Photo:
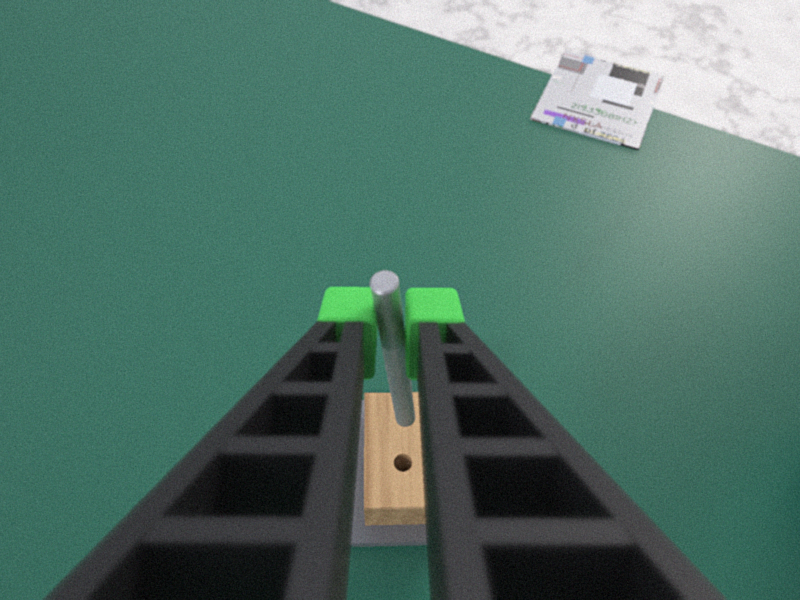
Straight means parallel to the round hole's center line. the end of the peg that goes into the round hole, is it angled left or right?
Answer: right
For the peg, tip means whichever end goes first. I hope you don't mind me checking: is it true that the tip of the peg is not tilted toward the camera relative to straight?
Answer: Yes
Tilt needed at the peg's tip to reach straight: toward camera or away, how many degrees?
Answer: Toward, 3.5°
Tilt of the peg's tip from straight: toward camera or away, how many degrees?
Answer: Away, 3.5°
